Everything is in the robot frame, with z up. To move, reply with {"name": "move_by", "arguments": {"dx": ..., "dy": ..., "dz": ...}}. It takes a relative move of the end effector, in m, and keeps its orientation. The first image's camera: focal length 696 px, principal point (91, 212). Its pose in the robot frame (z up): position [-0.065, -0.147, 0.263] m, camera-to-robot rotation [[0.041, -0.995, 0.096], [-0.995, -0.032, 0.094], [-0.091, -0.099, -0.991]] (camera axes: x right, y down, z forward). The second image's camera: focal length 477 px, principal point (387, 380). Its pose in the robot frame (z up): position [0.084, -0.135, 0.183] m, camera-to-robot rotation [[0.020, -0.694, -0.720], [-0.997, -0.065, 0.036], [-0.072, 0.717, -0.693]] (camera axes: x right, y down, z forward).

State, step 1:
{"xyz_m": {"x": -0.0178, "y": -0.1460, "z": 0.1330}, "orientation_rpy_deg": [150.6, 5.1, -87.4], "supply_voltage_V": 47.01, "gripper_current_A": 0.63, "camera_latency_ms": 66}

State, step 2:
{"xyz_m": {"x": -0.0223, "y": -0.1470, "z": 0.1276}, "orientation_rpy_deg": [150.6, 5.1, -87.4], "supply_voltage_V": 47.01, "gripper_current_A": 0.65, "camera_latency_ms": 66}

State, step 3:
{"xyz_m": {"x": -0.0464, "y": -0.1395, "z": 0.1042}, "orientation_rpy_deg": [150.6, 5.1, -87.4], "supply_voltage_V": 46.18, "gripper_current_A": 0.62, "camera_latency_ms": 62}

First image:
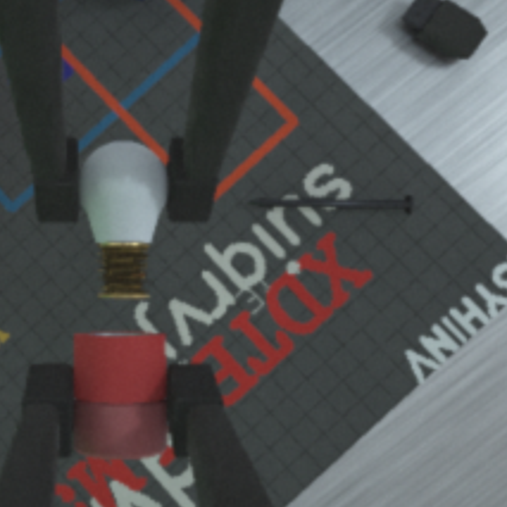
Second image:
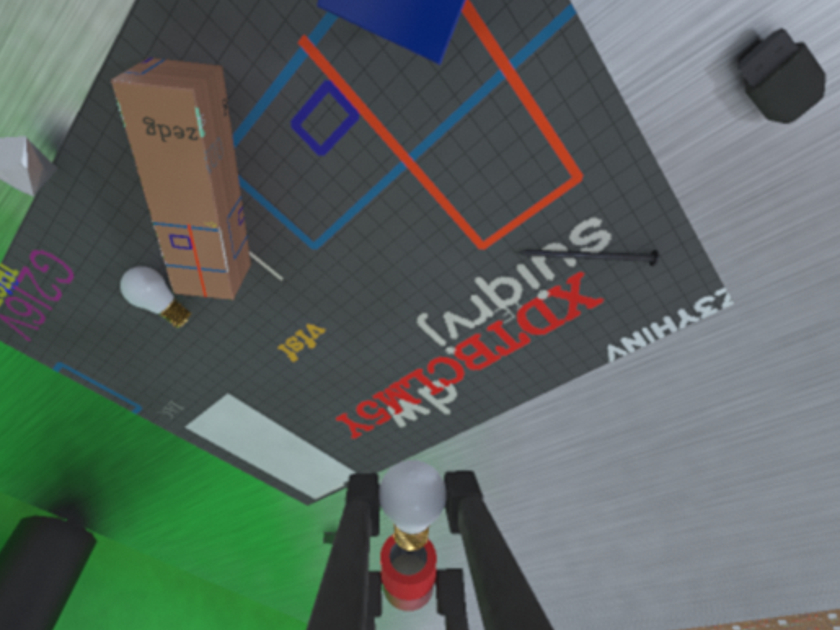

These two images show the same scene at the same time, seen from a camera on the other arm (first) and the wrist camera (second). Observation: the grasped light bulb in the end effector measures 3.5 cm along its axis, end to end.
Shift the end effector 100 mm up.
{"name": "move_by", "arguments": {"dx": 0.0000, "dy": 0.0000, "dz": 0.1000}}

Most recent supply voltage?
46.18 V

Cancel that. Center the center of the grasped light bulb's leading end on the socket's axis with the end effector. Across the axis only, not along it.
{"name": "move_by", "arguments": {"dx": 0.0001, "dy": 0.0008, "dz": 0.0040}}
